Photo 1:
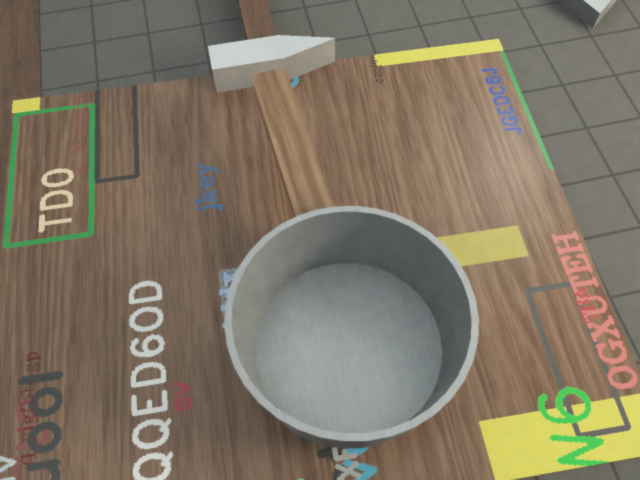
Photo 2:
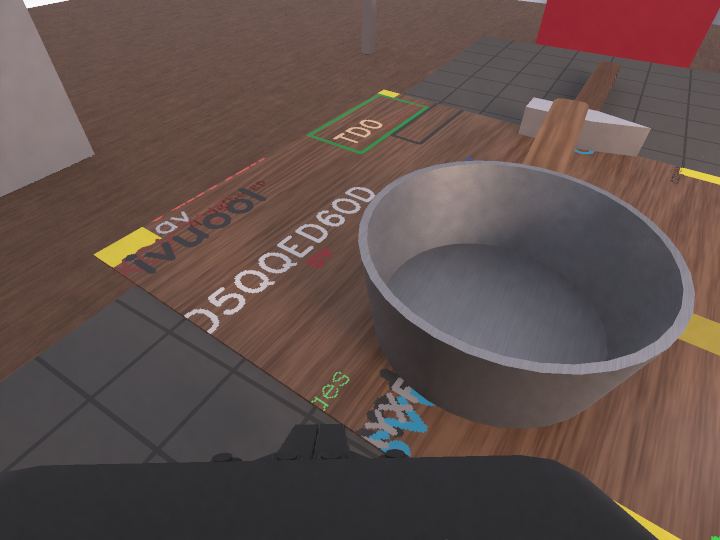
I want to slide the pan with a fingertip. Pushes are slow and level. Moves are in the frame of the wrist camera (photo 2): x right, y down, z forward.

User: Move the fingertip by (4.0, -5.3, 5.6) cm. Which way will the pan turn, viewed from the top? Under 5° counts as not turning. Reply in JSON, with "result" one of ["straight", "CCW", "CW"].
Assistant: {"result": "CW"}
